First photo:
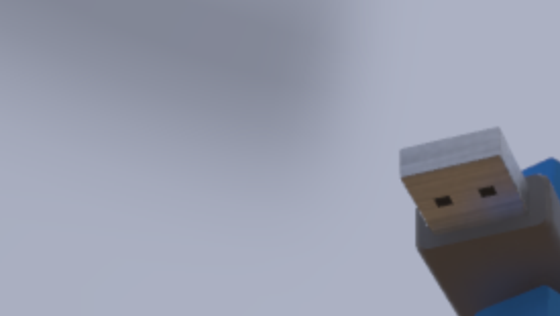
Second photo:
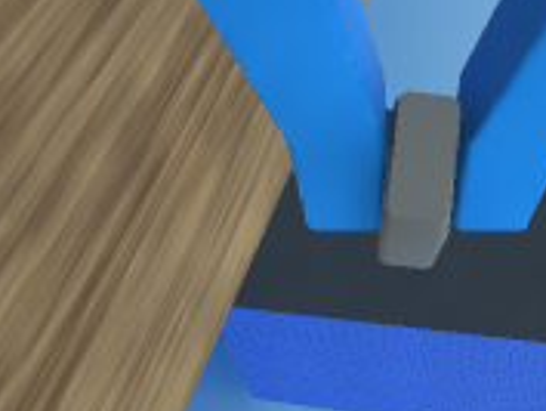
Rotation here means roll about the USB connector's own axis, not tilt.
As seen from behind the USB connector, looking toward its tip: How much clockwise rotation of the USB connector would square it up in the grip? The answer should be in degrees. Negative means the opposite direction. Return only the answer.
-7
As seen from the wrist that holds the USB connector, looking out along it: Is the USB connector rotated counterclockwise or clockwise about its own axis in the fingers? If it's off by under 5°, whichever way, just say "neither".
clockwise
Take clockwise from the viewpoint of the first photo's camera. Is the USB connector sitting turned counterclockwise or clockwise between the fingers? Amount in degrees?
counterclockwise, 7°
